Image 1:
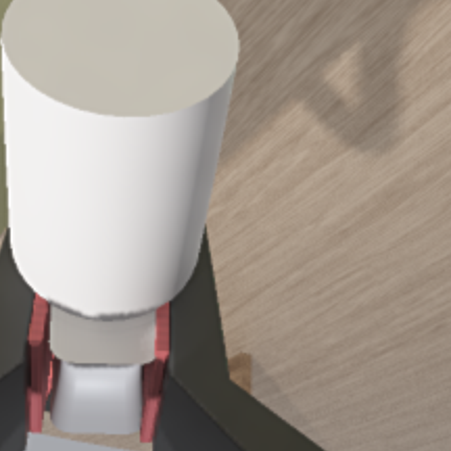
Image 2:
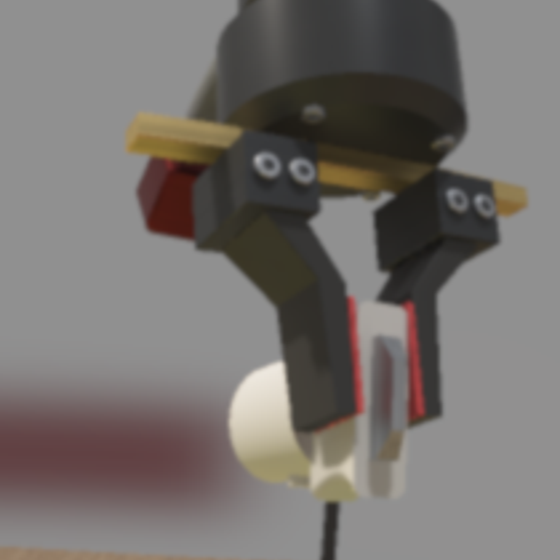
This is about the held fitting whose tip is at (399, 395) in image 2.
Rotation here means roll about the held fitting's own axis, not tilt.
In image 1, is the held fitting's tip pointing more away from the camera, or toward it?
away
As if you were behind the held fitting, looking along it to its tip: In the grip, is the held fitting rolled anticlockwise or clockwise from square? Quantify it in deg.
anticlockwise, 4°
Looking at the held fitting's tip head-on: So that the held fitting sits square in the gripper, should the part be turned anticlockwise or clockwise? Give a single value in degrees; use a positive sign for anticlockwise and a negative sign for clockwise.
4
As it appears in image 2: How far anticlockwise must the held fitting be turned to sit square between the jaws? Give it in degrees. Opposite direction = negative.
4
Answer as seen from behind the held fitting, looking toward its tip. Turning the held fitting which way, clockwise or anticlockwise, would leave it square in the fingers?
clockwise
